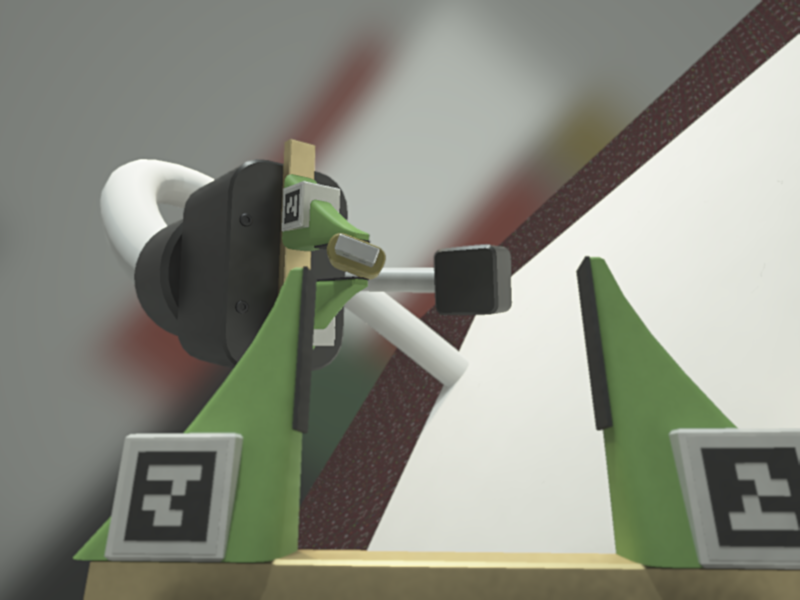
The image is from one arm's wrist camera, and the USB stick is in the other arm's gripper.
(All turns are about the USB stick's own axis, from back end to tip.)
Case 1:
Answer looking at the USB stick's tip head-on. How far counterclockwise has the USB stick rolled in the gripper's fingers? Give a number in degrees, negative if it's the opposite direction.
-18
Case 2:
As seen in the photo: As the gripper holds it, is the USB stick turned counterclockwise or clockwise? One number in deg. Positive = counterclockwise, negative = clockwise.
-18
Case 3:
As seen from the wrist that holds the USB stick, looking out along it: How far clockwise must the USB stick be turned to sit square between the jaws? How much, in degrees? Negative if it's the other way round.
18
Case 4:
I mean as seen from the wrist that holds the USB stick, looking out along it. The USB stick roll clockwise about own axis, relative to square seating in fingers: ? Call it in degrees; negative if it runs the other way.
-18
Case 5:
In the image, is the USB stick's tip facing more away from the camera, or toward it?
toward
